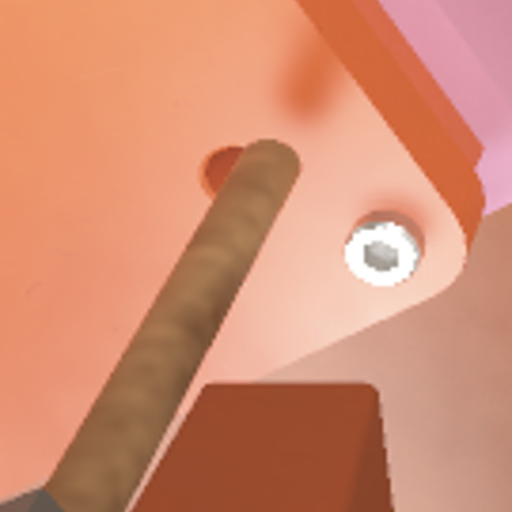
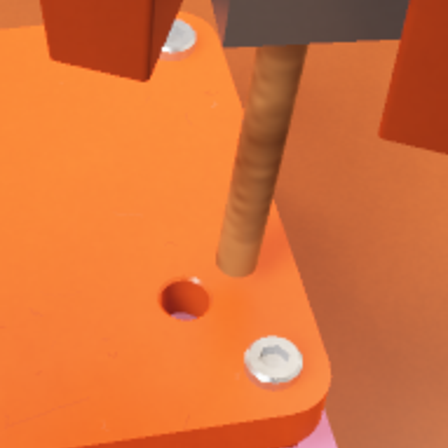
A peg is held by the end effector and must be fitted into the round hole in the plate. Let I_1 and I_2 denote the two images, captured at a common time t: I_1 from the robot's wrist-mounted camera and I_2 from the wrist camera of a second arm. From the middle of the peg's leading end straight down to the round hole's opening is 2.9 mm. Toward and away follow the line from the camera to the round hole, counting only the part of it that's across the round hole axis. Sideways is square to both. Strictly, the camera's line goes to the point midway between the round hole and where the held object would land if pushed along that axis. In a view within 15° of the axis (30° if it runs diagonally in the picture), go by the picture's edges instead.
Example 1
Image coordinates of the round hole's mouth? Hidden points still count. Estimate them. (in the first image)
(238, 178)
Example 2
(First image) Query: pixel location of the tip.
(272, 160)
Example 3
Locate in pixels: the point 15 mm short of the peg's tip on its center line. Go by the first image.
(188, 312)
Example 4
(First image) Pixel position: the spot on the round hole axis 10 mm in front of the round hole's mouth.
(176, 270)
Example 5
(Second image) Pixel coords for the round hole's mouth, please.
(185, 298)
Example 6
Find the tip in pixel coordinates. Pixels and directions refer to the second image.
(235, 263)
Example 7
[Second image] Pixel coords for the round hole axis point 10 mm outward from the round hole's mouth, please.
(192, 232)
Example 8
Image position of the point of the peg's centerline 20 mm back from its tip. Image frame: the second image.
(265, 125)
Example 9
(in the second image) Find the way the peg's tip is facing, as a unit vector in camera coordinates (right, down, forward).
[-0.06, 0.58, 0.81]
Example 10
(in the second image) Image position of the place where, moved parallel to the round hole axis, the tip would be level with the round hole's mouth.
(233, 281)
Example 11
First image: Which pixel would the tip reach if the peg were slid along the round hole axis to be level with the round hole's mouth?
(288, 136)
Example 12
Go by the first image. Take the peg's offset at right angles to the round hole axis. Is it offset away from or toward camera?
Toward
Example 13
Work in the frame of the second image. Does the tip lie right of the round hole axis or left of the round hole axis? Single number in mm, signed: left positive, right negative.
-4.5
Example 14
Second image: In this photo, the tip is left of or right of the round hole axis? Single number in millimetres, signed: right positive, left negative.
4.5
